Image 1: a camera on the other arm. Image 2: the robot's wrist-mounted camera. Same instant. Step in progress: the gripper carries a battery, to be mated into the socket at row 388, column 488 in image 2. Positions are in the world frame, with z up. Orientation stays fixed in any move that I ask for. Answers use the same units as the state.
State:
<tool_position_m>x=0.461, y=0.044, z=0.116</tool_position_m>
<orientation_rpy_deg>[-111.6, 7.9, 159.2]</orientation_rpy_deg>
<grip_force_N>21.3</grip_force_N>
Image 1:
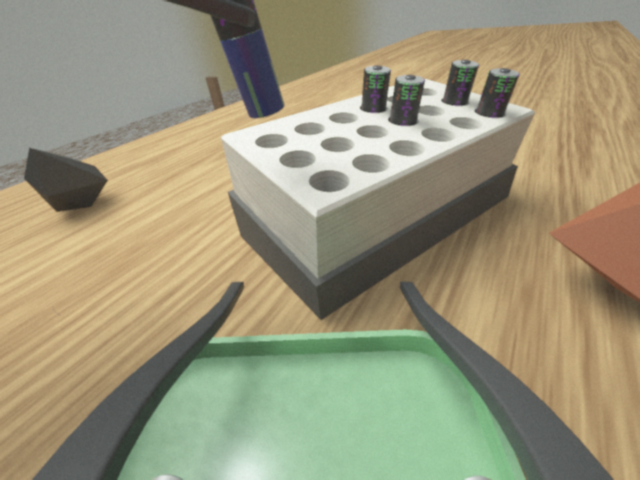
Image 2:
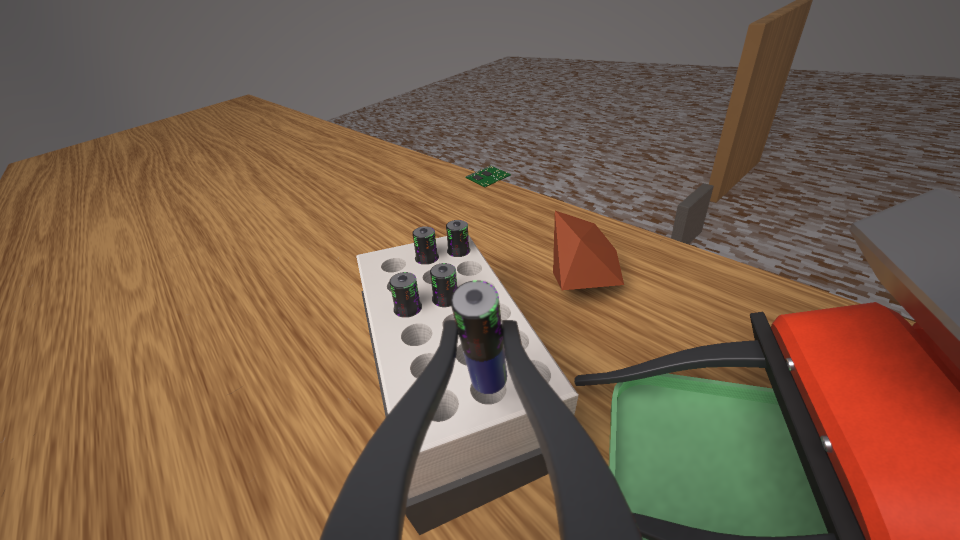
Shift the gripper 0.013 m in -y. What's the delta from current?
x=0.000, y=-0.013, z=0.000

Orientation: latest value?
[-111.6, 7.9, 159.2]
